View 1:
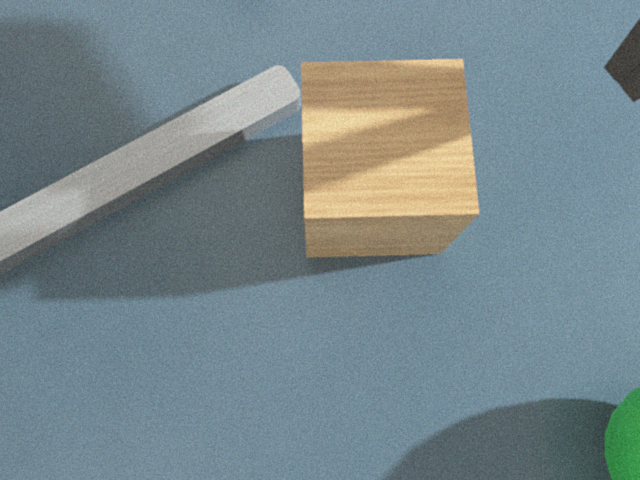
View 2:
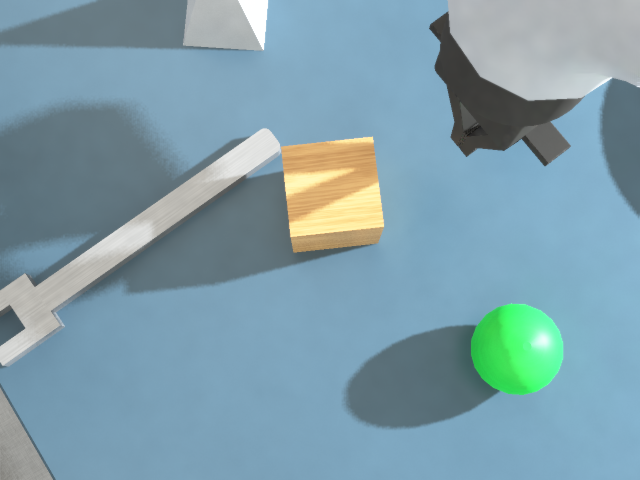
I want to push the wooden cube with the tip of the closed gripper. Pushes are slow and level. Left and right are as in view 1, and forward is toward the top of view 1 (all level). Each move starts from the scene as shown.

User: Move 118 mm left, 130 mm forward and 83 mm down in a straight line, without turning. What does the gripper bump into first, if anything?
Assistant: The table

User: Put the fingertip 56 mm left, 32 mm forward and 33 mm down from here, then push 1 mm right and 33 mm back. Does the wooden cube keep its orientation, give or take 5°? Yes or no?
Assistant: No

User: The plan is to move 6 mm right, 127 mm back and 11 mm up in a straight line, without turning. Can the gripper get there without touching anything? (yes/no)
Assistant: yes
